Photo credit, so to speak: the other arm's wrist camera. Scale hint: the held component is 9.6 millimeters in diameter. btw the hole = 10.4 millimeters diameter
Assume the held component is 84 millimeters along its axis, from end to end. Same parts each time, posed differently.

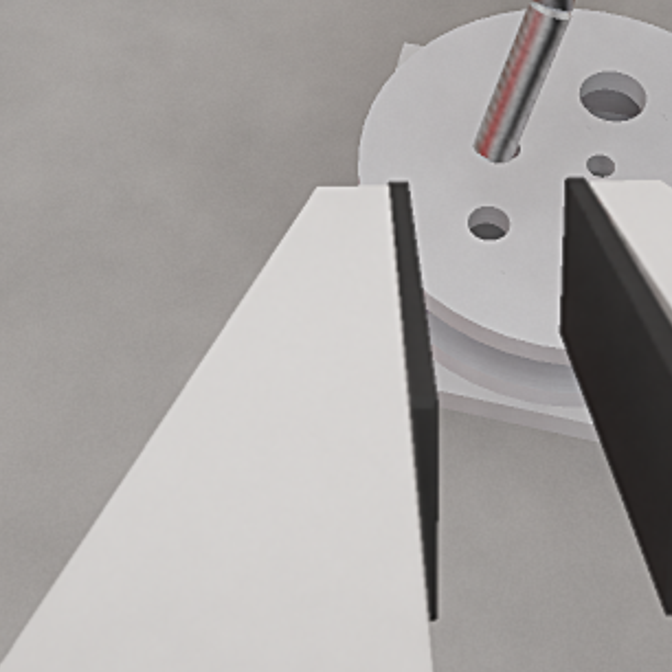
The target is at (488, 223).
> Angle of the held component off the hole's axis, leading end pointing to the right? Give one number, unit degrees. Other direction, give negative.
-14

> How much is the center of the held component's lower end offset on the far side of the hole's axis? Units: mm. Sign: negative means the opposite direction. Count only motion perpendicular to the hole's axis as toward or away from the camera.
+0.7

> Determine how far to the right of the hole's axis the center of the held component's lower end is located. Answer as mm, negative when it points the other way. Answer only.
-1.5

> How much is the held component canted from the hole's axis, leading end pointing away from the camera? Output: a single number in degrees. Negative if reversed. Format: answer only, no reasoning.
-25

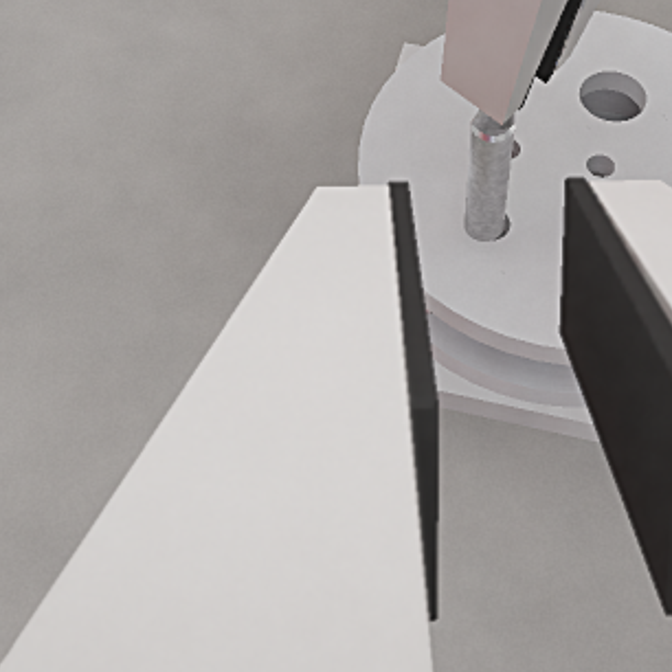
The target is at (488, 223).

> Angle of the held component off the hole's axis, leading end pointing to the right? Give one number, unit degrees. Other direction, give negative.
+1

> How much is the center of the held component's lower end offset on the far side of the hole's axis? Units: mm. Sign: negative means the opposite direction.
-2.2

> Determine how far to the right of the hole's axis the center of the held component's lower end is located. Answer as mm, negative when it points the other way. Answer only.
-1.1

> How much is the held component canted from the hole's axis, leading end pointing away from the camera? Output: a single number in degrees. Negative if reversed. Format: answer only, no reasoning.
-2

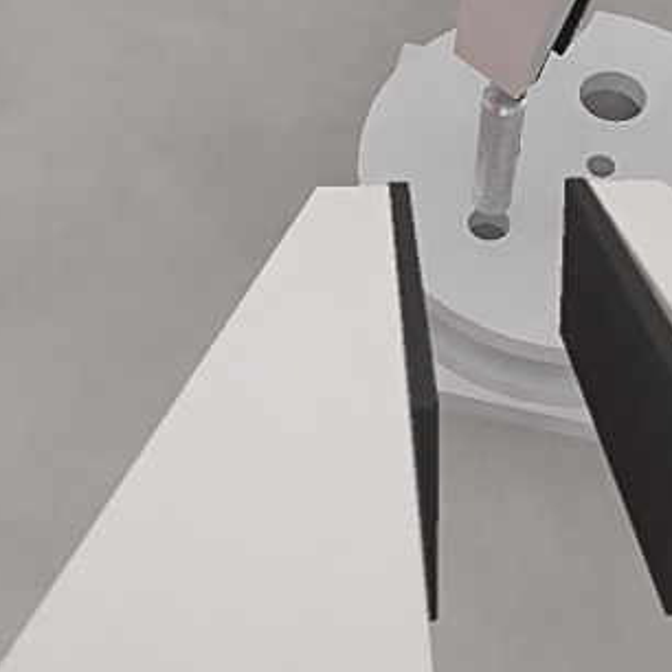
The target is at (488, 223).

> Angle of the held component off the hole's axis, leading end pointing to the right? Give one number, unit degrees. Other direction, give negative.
0

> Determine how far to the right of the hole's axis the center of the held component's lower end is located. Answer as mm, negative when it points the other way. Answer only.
-0.2

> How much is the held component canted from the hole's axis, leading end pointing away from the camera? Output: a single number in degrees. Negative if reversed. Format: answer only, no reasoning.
0

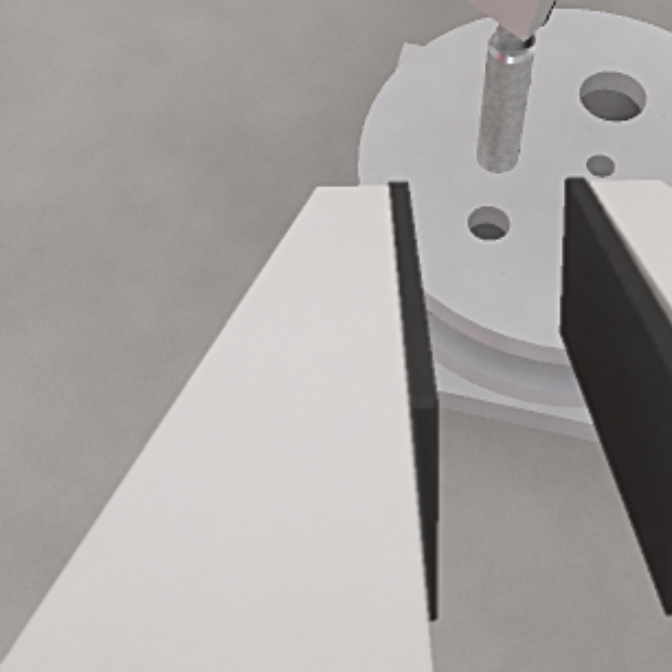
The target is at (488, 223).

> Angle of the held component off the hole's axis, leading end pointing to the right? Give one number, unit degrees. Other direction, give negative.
0

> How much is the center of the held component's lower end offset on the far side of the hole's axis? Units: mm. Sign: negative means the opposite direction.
0.0

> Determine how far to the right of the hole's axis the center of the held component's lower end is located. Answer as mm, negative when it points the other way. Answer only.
0.0

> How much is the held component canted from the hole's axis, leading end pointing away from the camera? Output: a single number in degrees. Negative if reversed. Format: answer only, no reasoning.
0

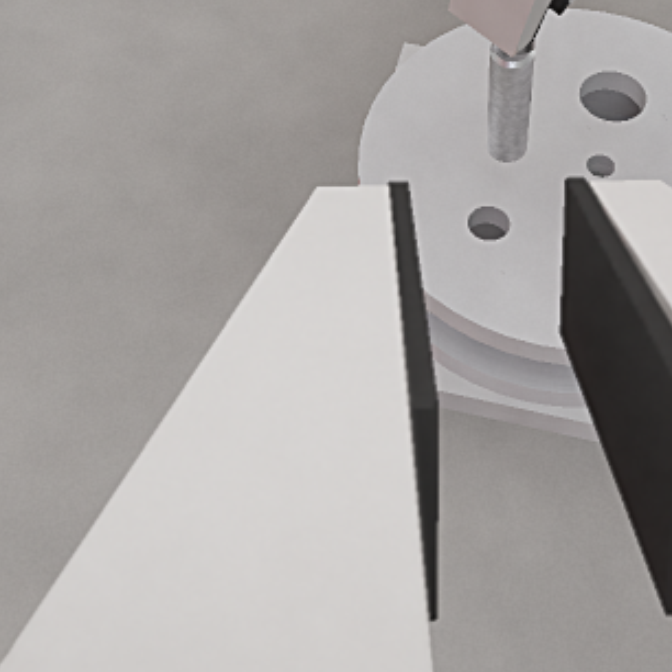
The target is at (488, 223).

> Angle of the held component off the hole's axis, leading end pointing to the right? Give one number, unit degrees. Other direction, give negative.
+3

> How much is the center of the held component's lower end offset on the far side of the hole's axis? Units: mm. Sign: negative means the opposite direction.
+10.6

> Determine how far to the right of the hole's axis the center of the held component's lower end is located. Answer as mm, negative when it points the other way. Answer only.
+1.9

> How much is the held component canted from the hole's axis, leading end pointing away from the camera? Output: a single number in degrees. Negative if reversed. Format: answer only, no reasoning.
+5
